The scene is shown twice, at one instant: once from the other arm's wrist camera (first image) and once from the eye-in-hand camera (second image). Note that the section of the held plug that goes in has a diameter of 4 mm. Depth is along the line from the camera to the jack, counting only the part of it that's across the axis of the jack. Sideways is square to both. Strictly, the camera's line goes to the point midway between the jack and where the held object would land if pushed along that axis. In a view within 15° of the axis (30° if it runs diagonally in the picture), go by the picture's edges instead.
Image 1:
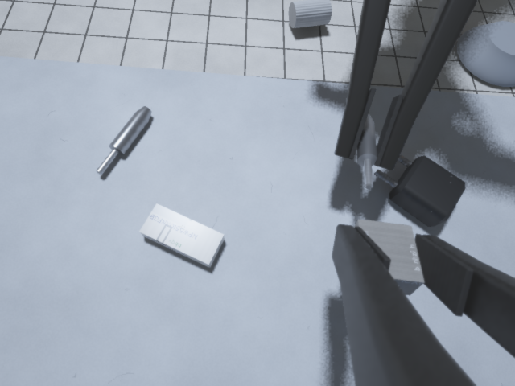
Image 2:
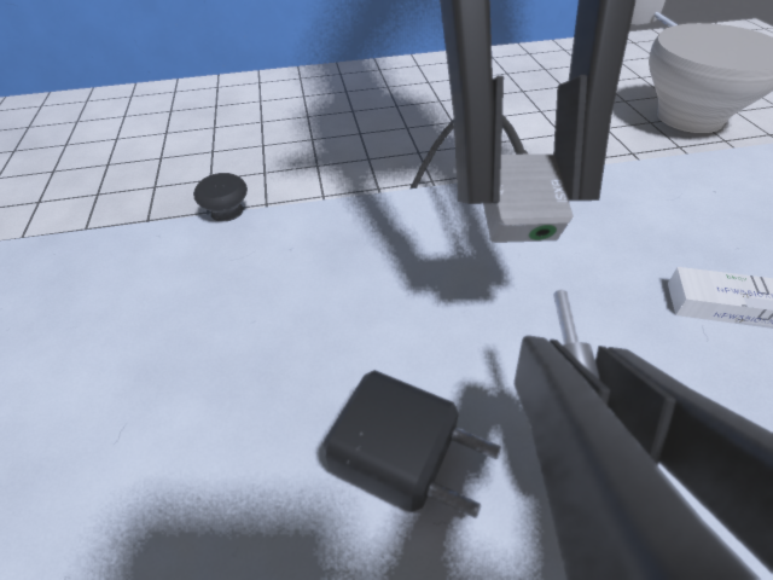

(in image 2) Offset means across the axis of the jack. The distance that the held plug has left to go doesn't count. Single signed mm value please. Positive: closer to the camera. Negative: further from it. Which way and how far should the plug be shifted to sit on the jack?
-1.9
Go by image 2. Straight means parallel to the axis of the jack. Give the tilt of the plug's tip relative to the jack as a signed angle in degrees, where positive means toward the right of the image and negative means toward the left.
+2°
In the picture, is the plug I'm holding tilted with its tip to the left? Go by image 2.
No
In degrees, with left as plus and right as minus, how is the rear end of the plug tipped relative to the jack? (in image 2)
+2°
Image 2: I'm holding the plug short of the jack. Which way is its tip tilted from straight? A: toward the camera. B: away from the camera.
B
